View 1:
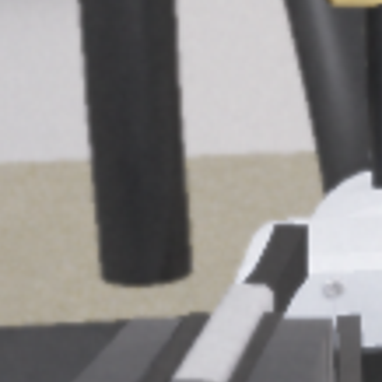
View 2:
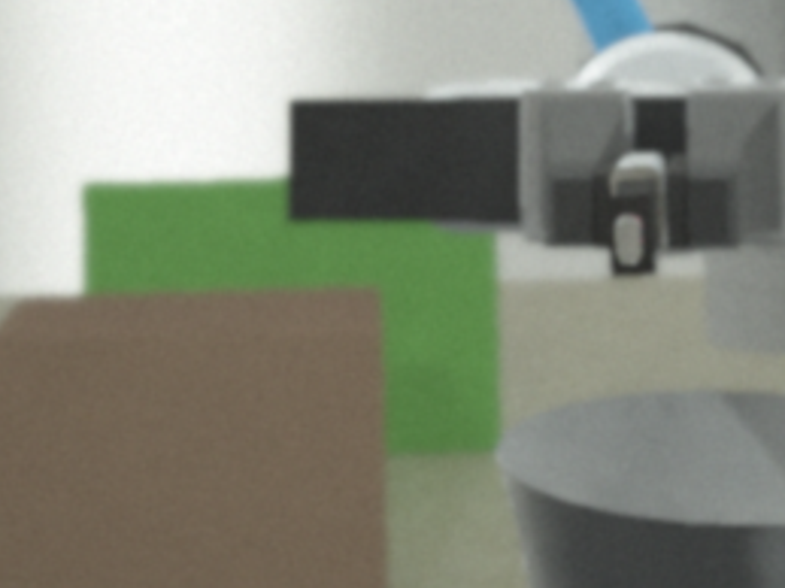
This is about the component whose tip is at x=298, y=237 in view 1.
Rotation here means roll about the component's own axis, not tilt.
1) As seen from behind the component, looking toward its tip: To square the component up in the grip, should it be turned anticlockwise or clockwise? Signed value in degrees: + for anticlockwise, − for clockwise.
+3.8

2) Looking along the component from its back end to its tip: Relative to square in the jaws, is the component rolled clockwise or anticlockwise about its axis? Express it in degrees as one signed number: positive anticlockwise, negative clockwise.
-3.8

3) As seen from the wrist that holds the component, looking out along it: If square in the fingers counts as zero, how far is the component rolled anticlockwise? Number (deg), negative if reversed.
-3.8

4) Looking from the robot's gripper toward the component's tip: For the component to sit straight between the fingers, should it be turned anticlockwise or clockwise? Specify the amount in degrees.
Anticlockwise, 3.8°
